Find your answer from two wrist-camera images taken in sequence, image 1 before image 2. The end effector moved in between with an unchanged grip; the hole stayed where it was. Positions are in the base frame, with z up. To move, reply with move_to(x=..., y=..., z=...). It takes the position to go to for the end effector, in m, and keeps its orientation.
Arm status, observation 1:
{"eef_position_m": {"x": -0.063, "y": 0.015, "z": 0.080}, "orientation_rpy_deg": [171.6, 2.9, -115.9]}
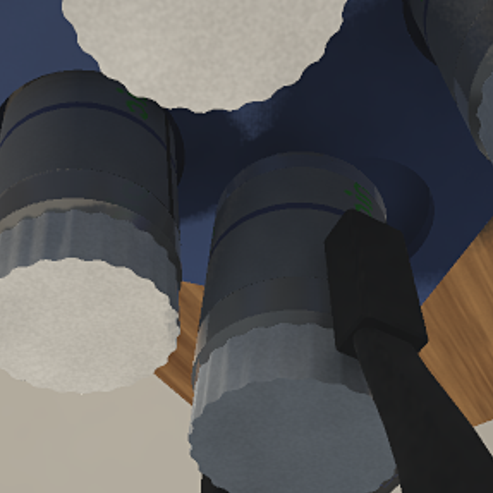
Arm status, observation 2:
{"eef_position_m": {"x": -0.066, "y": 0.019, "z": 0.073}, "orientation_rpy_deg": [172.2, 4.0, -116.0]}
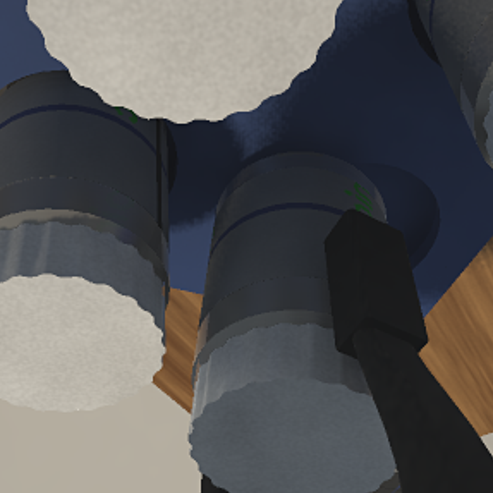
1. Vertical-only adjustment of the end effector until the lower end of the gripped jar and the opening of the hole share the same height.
move_to(x=-0.066, y=0.019, z=0.067)

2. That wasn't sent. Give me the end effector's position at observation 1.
{"x": -0.063, "y": 0.015, "z": 0.080}

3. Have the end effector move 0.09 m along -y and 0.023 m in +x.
move_to(x=-0.043, y=-0.071, z=0.073)

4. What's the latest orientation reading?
[172.2, 4.0, -116.0]
